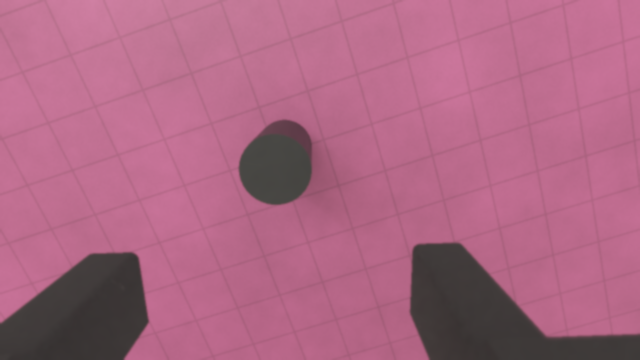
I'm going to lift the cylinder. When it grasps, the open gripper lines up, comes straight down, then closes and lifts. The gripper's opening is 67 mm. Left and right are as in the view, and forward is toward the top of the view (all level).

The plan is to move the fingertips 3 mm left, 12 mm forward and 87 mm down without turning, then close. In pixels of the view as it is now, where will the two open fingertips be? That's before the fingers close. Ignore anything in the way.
[214, 167] and [357, 163]

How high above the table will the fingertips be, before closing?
14 mm

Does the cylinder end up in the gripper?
Yes
